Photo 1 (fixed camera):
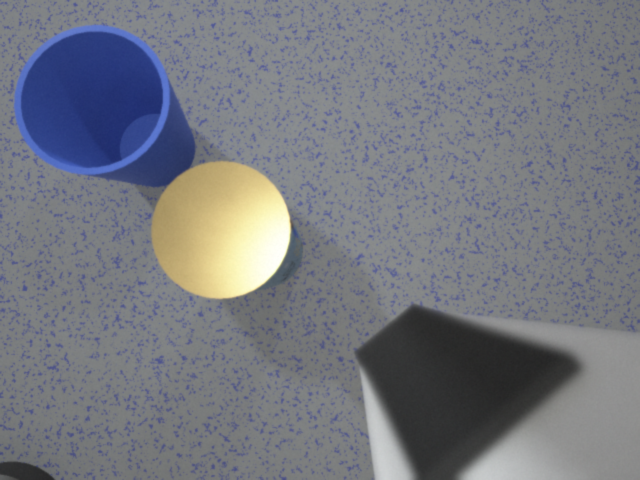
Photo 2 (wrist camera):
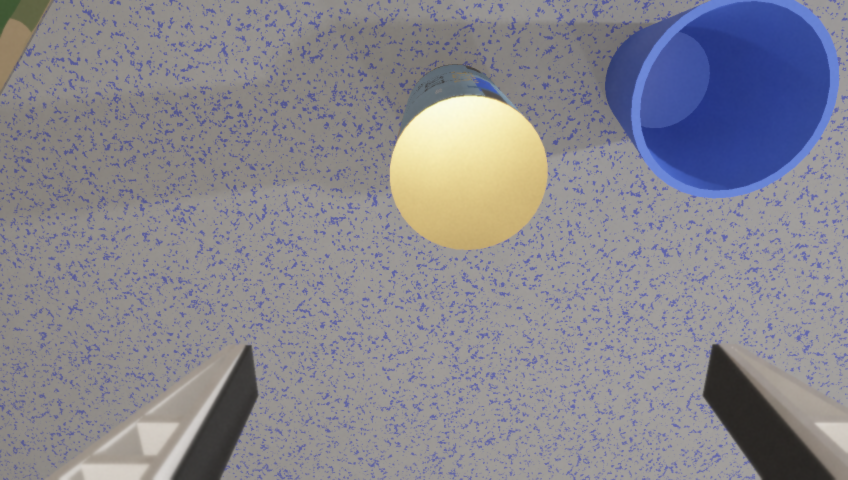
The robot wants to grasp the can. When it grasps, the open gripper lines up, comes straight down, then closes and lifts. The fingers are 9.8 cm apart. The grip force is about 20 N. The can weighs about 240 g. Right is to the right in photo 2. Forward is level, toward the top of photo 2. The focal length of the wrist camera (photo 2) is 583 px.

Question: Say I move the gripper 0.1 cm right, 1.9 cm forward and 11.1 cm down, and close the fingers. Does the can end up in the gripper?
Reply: Yes.

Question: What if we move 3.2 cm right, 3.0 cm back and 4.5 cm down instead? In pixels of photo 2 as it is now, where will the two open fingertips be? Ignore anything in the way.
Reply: (411, 371) and (732, 371)

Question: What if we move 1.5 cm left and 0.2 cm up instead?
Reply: (184, 375) and (640, 374)
